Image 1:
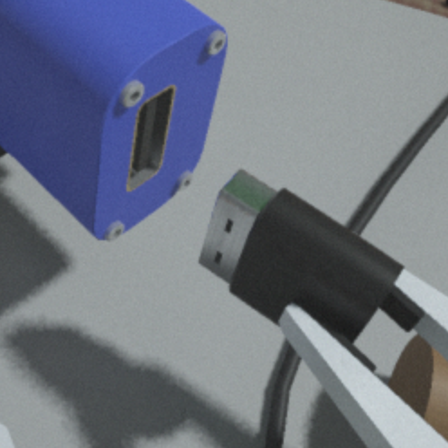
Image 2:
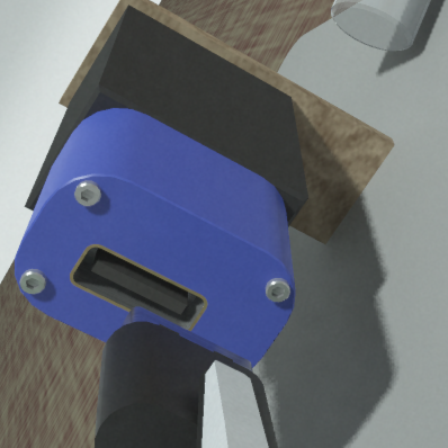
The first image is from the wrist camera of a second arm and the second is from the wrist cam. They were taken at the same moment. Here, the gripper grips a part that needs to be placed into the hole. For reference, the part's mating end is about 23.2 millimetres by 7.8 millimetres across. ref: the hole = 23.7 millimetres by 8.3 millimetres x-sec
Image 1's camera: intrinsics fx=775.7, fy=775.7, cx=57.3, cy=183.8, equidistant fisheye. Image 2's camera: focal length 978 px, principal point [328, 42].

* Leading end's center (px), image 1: [218, 217]
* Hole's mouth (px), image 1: [150, 140]
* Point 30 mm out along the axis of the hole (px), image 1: [273, 248]
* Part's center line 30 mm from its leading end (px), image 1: [355, 309]
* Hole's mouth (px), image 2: [139, 290]
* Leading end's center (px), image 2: [183, 352]
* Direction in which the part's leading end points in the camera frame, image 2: [-0.18, -0.16, 0.97]
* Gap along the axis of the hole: 16.5 mm
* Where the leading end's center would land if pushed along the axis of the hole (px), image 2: [187, 298]
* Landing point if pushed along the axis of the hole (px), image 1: [155, 162]

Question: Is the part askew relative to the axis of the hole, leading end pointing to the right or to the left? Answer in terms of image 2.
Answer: Left

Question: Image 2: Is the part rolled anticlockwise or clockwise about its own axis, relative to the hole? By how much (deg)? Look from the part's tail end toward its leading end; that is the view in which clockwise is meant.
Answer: 0 deg

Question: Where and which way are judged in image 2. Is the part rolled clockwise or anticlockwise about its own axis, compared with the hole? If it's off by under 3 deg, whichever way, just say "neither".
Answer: neither

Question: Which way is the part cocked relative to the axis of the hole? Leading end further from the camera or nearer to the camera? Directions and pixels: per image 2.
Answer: Further

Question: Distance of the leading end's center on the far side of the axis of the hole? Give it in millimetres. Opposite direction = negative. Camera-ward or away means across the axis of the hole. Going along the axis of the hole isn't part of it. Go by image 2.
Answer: 0.9

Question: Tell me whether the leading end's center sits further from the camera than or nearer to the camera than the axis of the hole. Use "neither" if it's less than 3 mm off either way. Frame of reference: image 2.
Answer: neither

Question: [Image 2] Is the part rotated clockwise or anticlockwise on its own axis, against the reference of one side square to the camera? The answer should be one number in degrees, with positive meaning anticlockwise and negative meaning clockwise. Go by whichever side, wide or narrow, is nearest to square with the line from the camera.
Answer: -35

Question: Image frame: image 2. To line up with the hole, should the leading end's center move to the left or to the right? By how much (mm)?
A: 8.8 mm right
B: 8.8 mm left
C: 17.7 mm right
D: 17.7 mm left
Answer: B

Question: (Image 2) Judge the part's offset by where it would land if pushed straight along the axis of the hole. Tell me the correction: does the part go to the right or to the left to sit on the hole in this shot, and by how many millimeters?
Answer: To the left, 8.8 millimeters
